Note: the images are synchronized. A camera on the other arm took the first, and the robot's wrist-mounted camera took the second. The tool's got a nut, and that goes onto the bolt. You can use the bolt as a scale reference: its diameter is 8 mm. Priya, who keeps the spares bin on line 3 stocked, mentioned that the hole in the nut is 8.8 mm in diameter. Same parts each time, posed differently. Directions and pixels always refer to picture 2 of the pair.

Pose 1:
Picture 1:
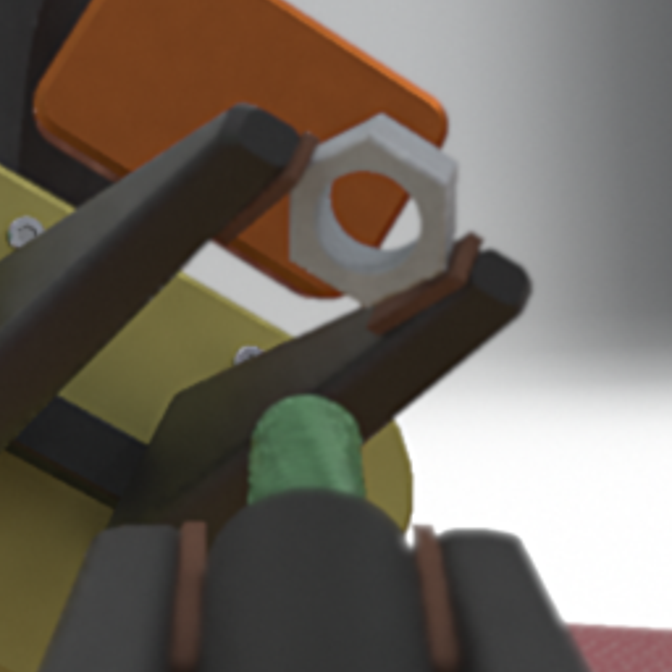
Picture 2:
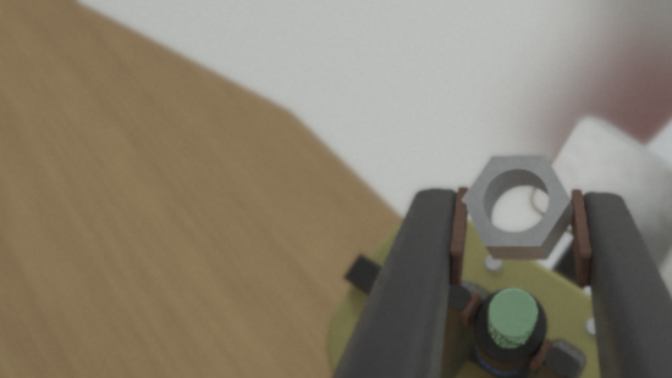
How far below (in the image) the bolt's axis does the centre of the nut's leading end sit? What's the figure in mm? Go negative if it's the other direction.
-11.0
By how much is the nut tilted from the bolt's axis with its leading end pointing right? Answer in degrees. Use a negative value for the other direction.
11
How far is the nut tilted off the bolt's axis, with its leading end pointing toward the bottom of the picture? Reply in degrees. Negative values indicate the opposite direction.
7
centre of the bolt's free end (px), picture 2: [512, 312]

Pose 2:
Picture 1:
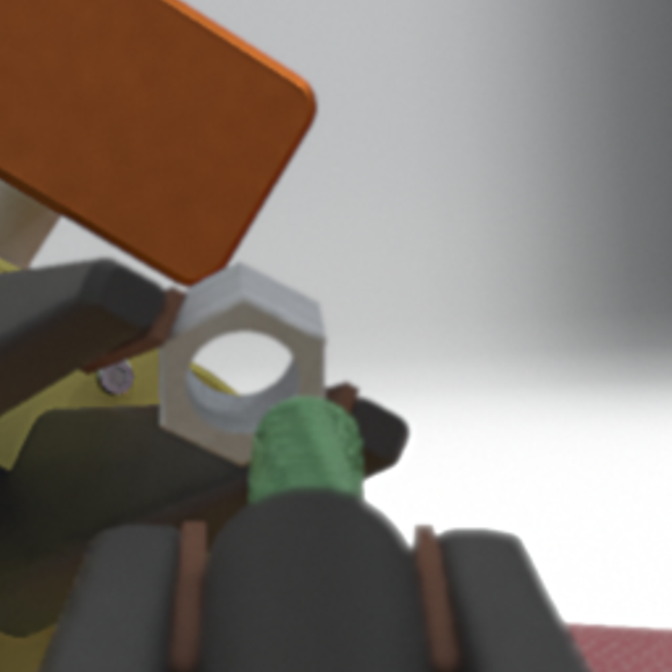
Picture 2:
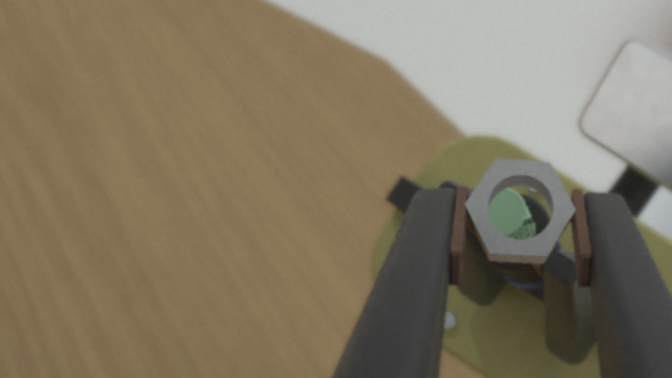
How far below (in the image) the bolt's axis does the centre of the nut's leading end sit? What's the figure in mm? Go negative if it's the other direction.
2.6
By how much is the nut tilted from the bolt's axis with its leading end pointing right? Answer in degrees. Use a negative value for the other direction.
-6
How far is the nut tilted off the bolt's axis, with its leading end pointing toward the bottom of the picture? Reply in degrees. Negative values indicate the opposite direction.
3
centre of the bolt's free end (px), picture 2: [500, 211]

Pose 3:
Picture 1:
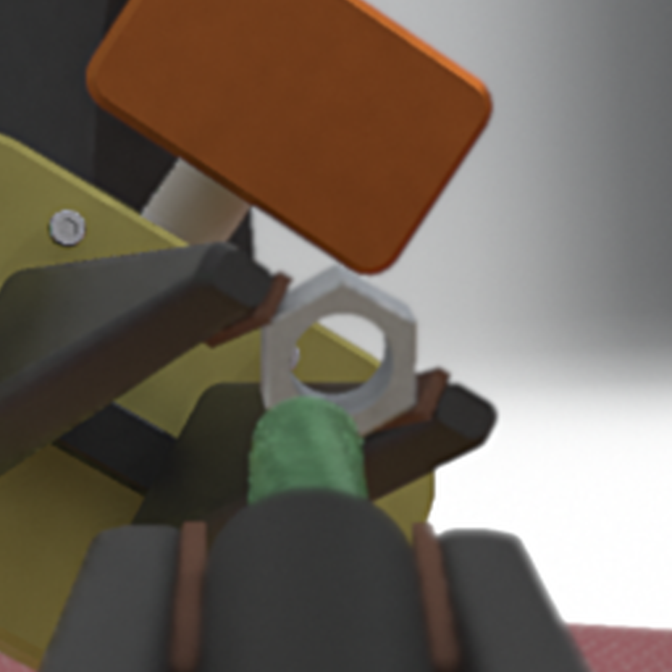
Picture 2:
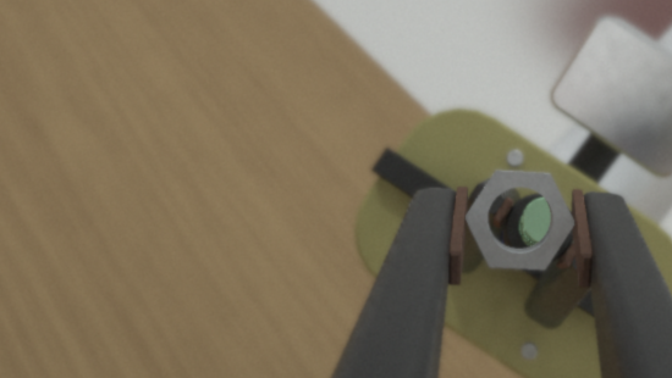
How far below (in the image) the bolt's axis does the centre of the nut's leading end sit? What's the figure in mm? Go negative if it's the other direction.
1.3
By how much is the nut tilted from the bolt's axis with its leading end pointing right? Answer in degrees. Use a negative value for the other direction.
0
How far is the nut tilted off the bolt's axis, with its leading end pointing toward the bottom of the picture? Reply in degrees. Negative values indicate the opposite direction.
-7
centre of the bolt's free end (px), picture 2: [545, 220]
